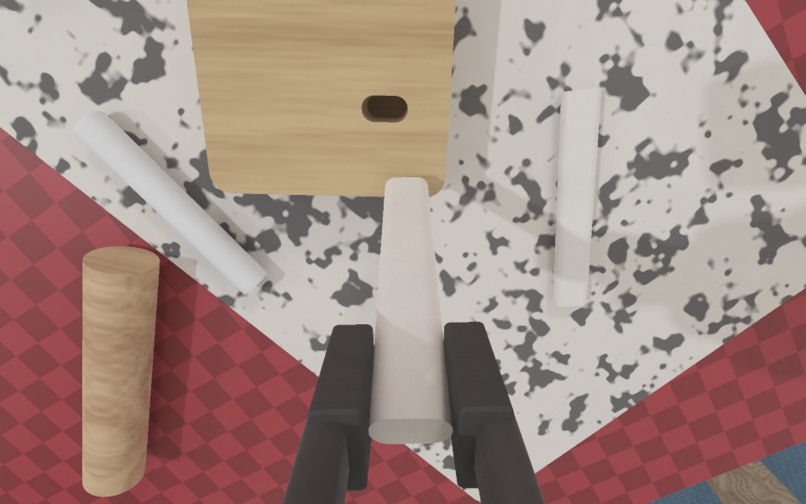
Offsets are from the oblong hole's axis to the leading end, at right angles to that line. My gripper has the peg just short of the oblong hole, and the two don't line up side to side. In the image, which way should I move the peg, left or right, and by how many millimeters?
Left, 7 mm
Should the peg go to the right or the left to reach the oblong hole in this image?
The left
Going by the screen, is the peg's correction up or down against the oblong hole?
The correction is up on the screen.
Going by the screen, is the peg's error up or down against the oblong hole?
The error is down on the screen.
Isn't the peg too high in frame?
No
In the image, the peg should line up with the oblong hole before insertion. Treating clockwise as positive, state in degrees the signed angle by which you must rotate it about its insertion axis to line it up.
+3°
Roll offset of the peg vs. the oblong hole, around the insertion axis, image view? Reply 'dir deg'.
ccw 3
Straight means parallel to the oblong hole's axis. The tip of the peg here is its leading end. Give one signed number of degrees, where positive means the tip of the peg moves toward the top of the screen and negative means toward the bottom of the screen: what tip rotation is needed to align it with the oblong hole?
-15
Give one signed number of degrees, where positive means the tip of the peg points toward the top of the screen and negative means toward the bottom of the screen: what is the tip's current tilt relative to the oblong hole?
15
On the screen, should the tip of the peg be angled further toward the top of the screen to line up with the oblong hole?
No
